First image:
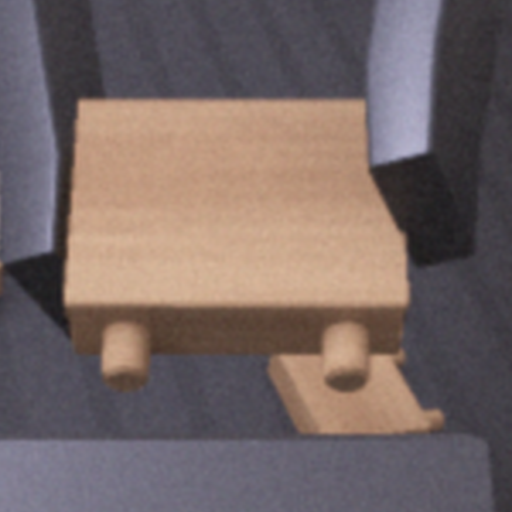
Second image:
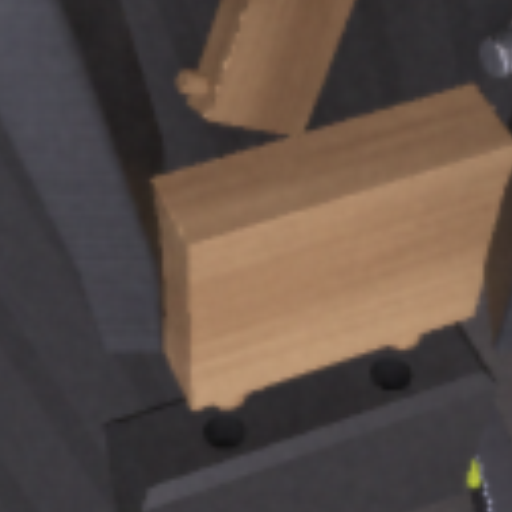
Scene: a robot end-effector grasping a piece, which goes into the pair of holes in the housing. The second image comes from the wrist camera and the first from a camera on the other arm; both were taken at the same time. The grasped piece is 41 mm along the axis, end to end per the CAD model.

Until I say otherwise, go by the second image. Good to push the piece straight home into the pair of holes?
Yes. It's lined up and straight, so push it straight in.
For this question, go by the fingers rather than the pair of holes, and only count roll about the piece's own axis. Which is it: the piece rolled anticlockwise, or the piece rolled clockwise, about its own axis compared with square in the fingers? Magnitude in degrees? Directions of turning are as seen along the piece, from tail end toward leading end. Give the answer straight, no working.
Anticlockwise, 22°
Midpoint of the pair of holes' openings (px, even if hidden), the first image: (234, 452)
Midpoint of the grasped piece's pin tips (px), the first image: (236, 382)
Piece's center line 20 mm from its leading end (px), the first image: (236, 251)
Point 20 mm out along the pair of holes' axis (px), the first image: (234, 314)
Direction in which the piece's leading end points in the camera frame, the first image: [0.00, 0.89, -0.46]
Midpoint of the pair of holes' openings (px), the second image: (308, 402)
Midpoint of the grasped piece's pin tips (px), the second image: (314, 363)
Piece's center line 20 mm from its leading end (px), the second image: (324, 274)
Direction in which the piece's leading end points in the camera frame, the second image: [-0.01, 0.52, 0.86]
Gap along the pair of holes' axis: 0.98 cm
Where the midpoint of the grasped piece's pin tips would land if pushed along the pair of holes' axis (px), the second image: (310, 401)
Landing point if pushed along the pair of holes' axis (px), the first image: (236, 452)
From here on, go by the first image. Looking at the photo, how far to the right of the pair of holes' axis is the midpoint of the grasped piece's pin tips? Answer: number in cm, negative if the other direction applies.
0.02
